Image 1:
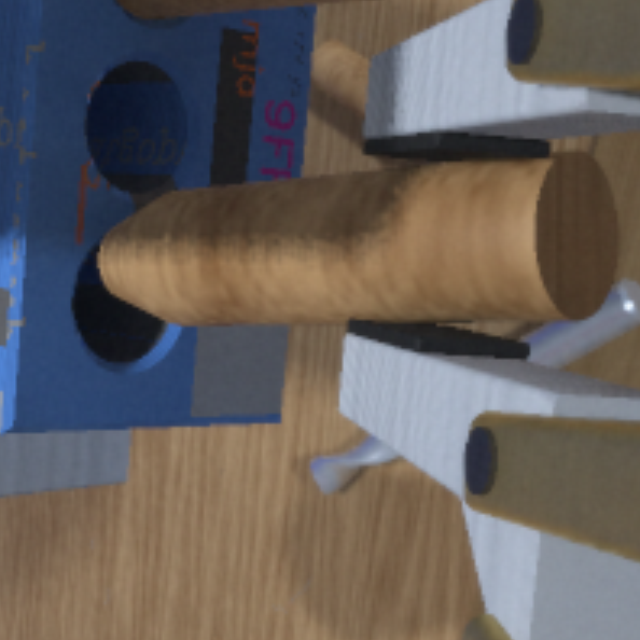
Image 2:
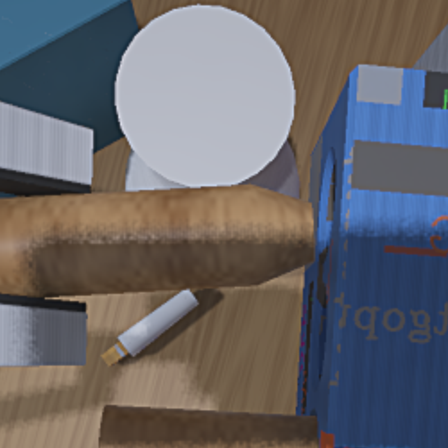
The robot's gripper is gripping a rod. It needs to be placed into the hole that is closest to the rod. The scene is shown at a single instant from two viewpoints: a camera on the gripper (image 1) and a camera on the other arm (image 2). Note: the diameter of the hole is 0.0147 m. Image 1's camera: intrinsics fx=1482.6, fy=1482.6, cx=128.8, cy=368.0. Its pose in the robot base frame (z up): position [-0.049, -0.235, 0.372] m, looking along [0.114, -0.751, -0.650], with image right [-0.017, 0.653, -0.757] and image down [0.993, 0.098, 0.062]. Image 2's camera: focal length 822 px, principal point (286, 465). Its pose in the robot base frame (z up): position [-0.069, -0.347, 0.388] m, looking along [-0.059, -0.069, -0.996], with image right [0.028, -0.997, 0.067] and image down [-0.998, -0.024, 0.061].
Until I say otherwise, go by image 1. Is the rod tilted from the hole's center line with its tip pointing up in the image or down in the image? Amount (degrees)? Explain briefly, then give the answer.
Tip at (126, 261)
50 mm back along its center line: (538, 237)
If it were straight, that would be at (502, 303)
The difference has a component of 71.0 px up in the image
At about 11.89 px/mm, that's 71.0 / 11.89 = 6.0 mm
Its rear end leans asin(6.0 / 50) = 7° that way, so its tip points down in the image
Answer: down, 7 degrees
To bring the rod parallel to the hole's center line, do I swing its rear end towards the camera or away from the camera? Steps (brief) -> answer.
Tip at (126, 261)
50 mm back along its center line: (538, 237)
If it were straight, that would be at (502, 303)
The difference has a component of 32.2 px away from the camera
At about 7.19 px/mm, that's 32.2 / 7.19 = 4.5 mm
Its rear end leans asin(4.5 / 50) = 5° that way, so its tip points towards the camera
Answer: towards
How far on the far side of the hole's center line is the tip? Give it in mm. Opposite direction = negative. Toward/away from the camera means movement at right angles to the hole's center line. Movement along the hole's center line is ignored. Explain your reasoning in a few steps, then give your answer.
Image 1: tip at (126, 261), hole at (131, 300)
Image 2: tip at (312, 232), hole at (326, 206)
Let g be the gap along the axis, d the offset away from image 1's camera, and s the offset downward in image 1
s ≈ -4.2 mm
In image 1 it looks -1.2 mm out along the axis: 0.64 g + 0.77 d + 0.02 s = -1.2
In image 2 it looks 1.7 mm out along the axis: 0.99 g + 0.13 d + 0.02 s = 1.7
Solving: g = 2.2 mm, d = -3.3 mm
Answer: -3.3
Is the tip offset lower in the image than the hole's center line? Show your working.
Tip at (126, 261), hole at (131, 300)
Gap along the axis ≈ 2.2 mm
Pushed straight in, it lands at (113, 260)
Its miss has a component of 37.4 px up in the image
Scale that way ≈ 9.01 px/mm
Offset = 37.4 / 9.01 = 4.2 mm
Answer: no
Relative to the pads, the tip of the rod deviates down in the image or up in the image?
down
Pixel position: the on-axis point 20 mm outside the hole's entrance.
(255, 317)
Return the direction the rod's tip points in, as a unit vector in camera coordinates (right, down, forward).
[-0.71, -0.01, 0.71]
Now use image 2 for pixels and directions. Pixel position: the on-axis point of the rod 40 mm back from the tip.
(39, 248)
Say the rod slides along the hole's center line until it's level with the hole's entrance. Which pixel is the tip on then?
(327, 233)
